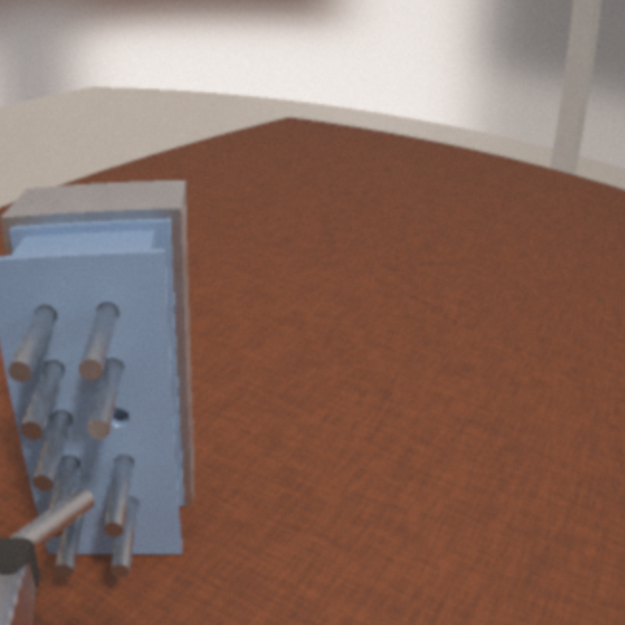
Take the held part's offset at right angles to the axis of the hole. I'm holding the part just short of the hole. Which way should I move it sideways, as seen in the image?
Right.

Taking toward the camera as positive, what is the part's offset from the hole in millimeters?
1.4 mm

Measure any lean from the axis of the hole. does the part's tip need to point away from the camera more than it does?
no

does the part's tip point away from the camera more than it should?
yes

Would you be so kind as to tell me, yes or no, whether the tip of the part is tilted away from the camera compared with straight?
Yes

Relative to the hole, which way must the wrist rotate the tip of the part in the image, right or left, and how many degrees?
Left, 29.7 degrees

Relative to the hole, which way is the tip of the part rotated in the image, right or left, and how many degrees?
Right, 29.7 degrees

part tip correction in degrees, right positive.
-29.7
